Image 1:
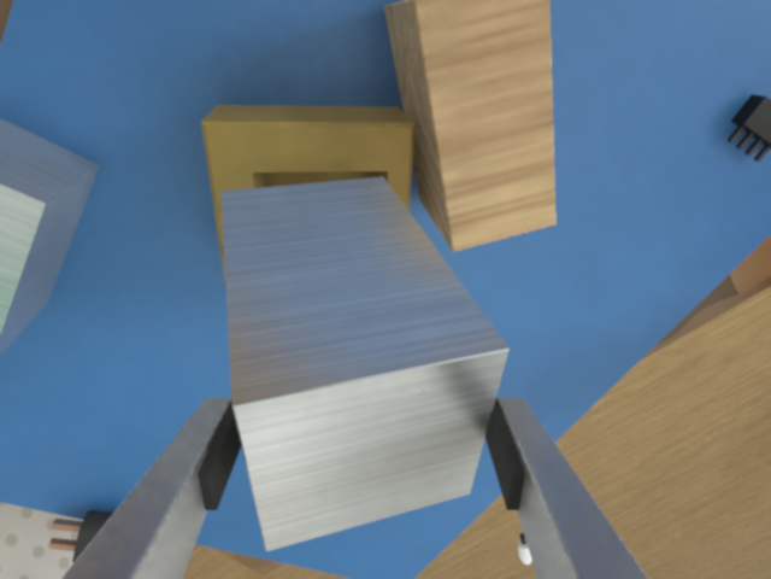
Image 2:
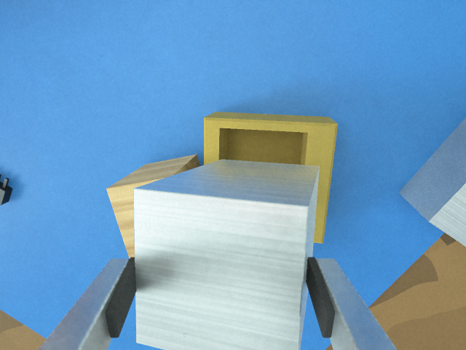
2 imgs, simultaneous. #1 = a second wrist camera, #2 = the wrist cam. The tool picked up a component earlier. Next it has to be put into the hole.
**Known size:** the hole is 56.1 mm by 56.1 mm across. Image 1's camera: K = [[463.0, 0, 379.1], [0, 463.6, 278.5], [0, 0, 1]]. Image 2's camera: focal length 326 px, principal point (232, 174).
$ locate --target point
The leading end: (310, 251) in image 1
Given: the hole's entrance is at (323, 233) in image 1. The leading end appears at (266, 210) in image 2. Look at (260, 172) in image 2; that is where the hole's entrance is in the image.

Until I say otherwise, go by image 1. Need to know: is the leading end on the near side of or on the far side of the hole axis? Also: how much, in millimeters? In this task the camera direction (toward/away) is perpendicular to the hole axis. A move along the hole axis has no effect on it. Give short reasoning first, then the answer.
Image 1: leading end at (310, 251), hole at (323, 233)
Image 2: leading end at (266, 210), hole at (260, 172)
Let g be the gap along the axis, d the offset away from image 1's camera, and s the offset to the right in image 1
s ≈ -5.8 mm
In image 1 it looks 6.0 mm out along the axis: 0.4 g + 0.92 d + 0.03 s = 6.0
In image 2 it looks 19.5 mm out along the axis: 0.28 g - 0.95 d + 0.17 s = 19.5
Solving: g = 38.8 mm, d = -10.1 mm
=> Near side, 10.1 mm

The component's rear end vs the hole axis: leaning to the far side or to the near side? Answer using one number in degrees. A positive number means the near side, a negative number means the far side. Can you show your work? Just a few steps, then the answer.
Leading end at (310, 251)
50 mm back along its center line: (340, 346)
If it were straight, that would be at (312, 332)
The difference has a component of 17.6 px to the far side
At about 2.99 px/mm, that's 17.6 / 2.99 = 5.9 mm
Its rear end leans asin(5.9 / 50) = 7° that way, so its leading end points to the near side
=> -7

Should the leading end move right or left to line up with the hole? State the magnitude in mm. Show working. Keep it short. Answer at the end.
Leading end at (310, 251), hole at (323, 233)
Gap along the axis ≈ 39.2 mm
Pushed straight in, it lands at (309, 212)
Its miss has a component of 13.2 px left
Scale that way ≈ 2.29 px/mm
Offset = 13.2 / 2.29 = 5.8 mm
=> Right, 5.8 mm
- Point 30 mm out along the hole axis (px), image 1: (326, 264)
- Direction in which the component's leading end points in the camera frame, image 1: [-0.29, -0.57, 0.77]
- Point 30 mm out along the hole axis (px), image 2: (257, 186)
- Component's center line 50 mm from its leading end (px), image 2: (242, 241)
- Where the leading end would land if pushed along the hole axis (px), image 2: (268, 187)

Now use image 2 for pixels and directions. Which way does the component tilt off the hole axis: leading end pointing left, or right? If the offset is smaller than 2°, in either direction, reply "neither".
Right
